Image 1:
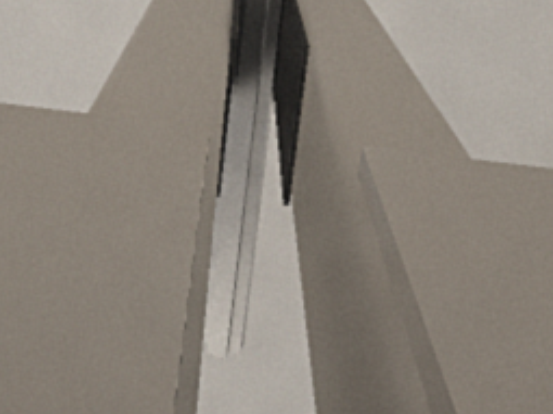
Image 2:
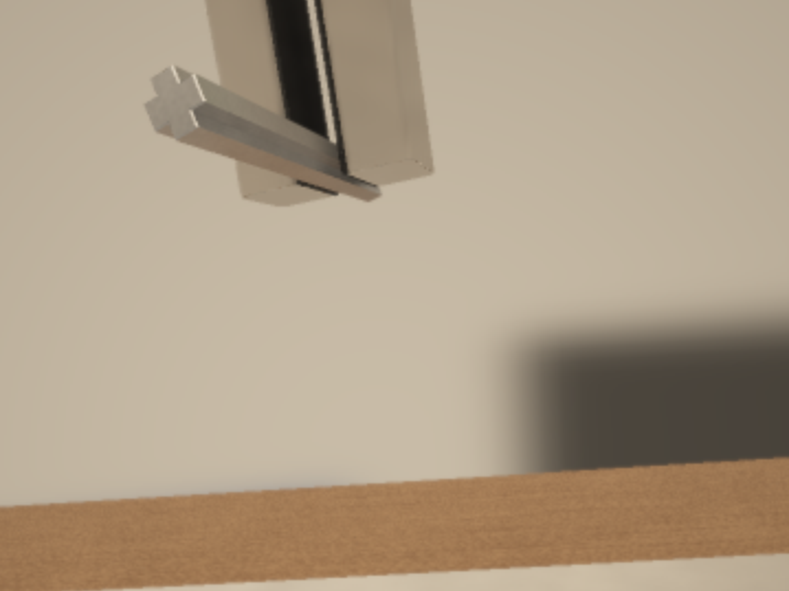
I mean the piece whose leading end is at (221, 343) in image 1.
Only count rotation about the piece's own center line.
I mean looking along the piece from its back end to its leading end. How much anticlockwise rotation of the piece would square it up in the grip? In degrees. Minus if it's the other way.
14
